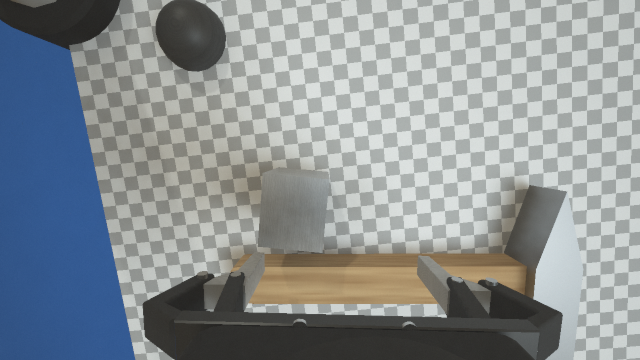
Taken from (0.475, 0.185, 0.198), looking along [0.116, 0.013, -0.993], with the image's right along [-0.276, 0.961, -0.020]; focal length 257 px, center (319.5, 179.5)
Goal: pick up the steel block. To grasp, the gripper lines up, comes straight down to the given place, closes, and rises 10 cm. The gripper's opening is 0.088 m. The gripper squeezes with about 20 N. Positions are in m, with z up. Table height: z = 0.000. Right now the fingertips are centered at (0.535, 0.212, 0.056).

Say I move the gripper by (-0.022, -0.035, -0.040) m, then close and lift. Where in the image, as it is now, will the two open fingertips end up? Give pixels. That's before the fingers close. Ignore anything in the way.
(238, 196) and (360, 198)

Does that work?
Yes.

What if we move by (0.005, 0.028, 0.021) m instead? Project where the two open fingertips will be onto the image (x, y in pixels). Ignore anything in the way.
(305, 304) and (483, 309)

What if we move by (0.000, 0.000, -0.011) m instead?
(268, 254) and (411, 257)
